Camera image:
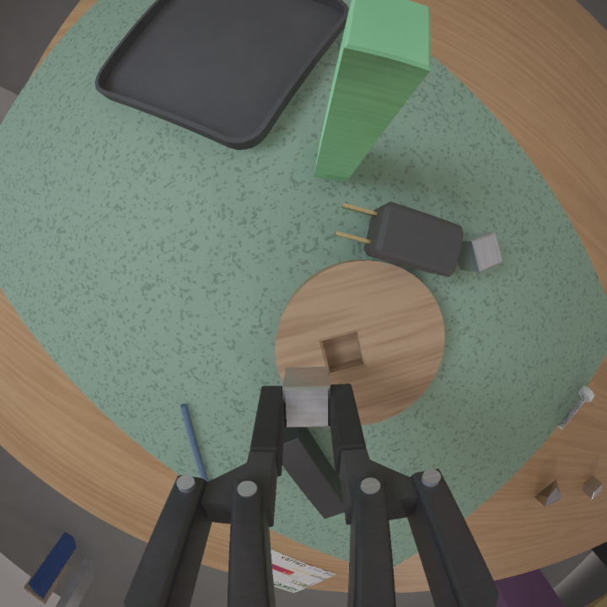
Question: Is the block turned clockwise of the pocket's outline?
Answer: Yes.
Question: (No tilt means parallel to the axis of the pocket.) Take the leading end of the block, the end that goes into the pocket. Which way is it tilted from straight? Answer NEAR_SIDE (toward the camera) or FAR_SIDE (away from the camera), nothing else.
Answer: FAR_SIDE
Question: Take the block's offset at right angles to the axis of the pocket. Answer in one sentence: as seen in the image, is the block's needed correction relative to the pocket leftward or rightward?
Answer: Its needed correction is rightward.
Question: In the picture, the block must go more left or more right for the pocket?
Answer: More right
